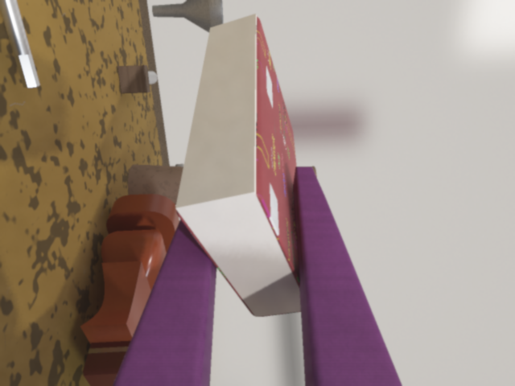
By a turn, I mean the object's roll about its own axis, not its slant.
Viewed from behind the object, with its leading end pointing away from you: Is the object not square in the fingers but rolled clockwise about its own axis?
no

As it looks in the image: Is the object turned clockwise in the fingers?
no
